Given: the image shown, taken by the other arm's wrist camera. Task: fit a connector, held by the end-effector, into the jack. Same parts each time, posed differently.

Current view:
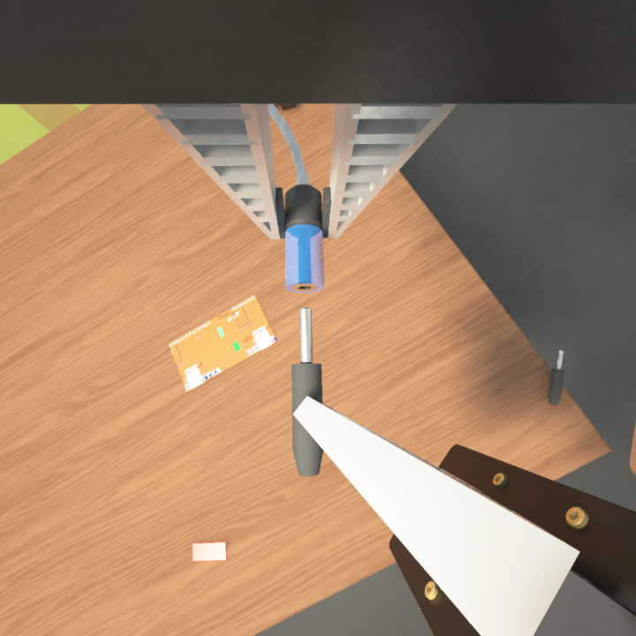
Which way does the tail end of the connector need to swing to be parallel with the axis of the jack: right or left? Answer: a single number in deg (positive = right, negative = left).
0.0
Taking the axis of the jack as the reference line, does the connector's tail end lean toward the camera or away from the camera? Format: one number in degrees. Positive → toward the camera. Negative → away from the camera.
0.0
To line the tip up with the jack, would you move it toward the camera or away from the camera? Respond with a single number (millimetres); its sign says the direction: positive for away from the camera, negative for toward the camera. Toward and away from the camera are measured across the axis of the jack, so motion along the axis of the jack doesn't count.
0.0
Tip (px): [305, 308]
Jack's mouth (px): [305, 287]

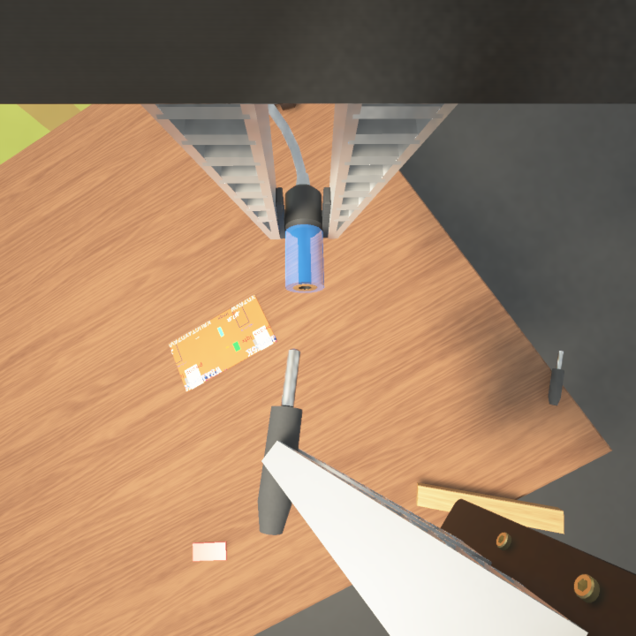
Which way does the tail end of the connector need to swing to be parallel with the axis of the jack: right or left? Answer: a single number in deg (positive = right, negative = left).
7.7
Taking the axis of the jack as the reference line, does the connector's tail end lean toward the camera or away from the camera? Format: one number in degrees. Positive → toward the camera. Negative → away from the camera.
9.1
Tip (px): [294, 349]
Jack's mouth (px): [305, 287]

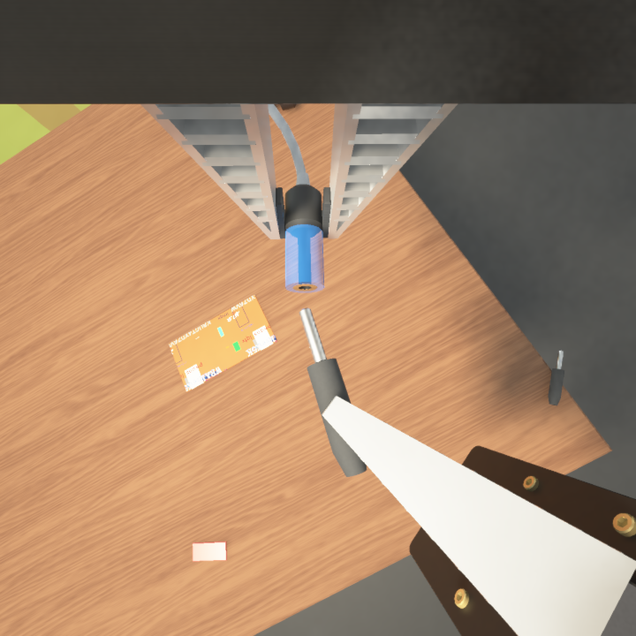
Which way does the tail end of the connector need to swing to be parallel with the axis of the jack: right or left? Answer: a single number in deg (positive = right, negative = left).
-15.7
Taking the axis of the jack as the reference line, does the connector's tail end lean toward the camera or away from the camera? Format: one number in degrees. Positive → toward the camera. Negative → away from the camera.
5.8
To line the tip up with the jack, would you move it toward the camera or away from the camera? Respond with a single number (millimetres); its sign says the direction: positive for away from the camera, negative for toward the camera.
1.5
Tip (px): [304, 309]
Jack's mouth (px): [305, 287]

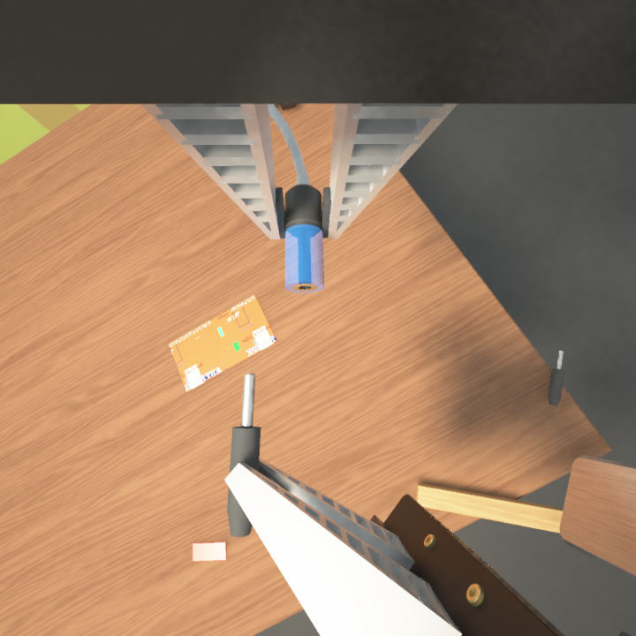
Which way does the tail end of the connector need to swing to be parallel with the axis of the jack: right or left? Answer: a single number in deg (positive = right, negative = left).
2.6
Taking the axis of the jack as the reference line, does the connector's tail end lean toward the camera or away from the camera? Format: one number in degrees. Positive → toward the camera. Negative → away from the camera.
1.6
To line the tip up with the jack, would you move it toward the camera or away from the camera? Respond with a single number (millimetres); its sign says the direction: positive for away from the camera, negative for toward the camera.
-14.9
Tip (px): [249, 373]
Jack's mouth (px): [305, 287]

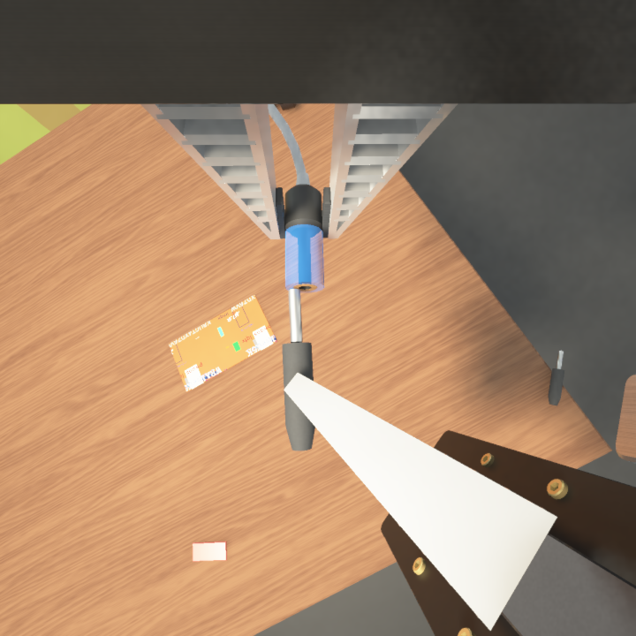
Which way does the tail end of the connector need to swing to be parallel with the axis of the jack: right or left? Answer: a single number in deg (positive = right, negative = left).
-1.9
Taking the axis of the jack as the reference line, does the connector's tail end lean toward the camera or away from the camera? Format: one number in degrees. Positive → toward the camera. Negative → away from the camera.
-2.8
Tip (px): [294, 288]
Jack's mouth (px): [305, 287]
